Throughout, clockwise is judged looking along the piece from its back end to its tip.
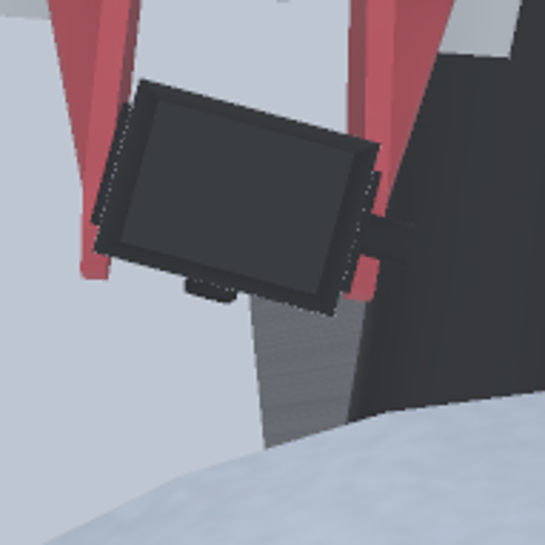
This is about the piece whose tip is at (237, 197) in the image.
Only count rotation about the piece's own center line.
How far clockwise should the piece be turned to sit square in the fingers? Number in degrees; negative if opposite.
11

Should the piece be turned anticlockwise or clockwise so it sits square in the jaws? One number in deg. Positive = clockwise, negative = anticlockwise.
11
